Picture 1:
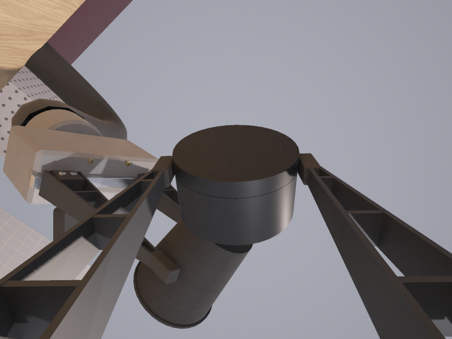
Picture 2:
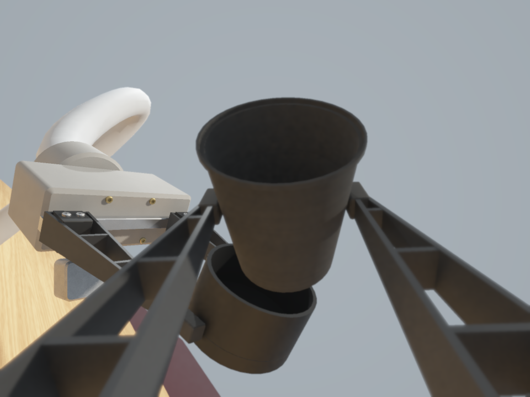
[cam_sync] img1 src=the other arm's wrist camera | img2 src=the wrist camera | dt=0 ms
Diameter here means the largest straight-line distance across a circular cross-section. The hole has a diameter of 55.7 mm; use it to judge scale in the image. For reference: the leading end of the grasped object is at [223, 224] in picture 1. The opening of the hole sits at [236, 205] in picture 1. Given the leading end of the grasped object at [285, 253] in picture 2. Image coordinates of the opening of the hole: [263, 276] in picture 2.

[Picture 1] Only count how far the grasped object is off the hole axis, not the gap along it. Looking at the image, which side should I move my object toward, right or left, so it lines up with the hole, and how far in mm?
Right, 7 mm

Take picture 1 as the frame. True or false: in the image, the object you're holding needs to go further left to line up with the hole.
False

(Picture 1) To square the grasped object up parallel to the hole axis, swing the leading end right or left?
left

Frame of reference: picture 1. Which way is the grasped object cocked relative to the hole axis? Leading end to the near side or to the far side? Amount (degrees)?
2 degrees to the far side

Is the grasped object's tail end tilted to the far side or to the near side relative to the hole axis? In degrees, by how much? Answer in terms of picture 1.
2 degrees to the near side

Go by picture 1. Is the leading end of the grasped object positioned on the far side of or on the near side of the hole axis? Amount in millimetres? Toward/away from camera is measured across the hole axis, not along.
10 mm to the far side
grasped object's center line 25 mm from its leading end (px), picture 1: [202, 251]
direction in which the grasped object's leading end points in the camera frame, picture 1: [0.55, -0.74, -0.38]
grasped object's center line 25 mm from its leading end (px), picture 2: [283, 212]
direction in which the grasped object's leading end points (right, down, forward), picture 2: [0.06, 0.76, 0.65]
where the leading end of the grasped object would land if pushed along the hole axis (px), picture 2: [266, 290]
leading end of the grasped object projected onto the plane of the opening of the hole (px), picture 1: [222, 194]
